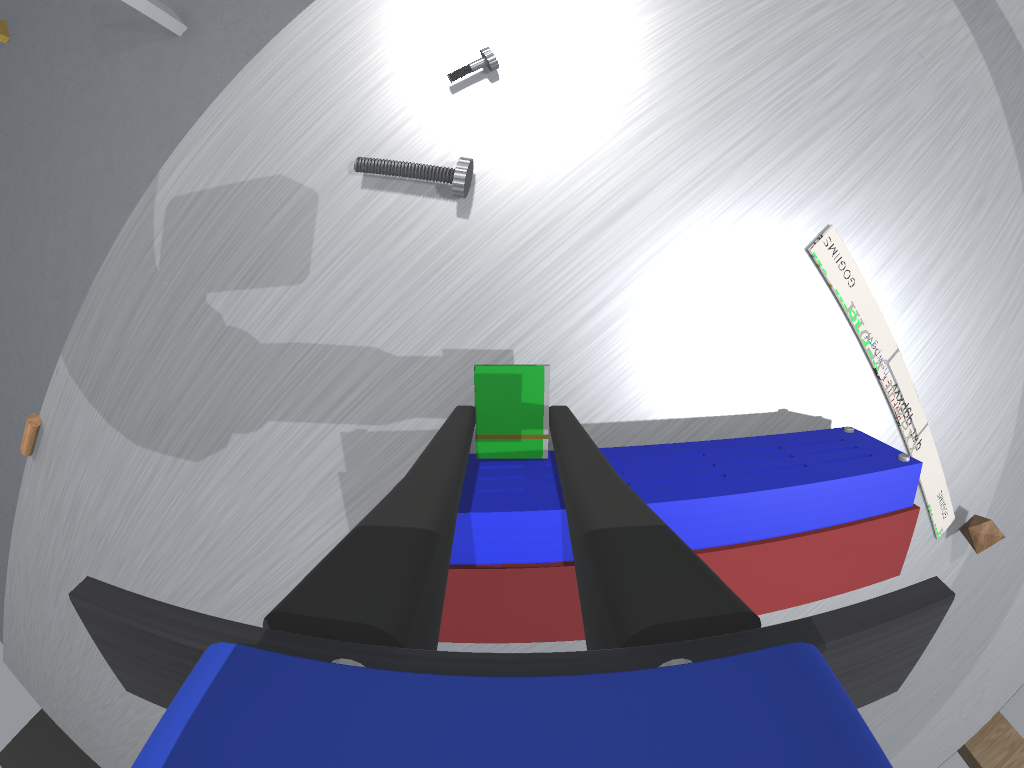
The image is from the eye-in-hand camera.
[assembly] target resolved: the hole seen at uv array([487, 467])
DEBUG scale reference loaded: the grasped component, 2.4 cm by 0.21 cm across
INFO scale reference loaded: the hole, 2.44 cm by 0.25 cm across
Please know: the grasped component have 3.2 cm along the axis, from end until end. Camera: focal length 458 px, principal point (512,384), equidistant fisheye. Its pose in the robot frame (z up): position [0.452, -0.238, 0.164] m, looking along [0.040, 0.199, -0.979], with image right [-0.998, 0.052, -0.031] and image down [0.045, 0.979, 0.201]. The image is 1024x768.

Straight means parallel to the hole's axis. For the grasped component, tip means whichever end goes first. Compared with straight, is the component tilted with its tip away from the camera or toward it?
It's tilted with its tip away from the camera.
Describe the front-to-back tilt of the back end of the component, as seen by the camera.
Leaning toward the camera
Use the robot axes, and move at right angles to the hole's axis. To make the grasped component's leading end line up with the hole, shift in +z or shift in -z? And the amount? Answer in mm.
+z, 3.8 mm
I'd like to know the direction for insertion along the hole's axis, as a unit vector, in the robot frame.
[0.00, 1.00, 0.00]
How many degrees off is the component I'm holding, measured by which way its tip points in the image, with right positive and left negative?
-3°
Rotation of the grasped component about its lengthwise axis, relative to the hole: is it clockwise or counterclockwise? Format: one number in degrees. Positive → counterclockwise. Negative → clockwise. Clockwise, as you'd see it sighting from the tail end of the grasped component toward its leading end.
2
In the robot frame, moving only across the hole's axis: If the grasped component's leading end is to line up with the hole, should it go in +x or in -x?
+x
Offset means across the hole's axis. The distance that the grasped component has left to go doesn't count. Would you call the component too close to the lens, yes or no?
No
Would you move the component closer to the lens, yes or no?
Yes
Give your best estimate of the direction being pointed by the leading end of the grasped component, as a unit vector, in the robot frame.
[0.05, 1.00, -0.07]
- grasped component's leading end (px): (511,457)
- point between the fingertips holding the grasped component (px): (512,414)
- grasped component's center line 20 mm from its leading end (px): (511,401)
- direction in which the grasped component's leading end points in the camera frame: [0.00, 0.96, 0.27]
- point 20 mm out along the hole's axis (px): (483,409)
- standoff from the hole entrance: 1.7 mm
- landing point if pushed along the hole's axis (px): (512,462)
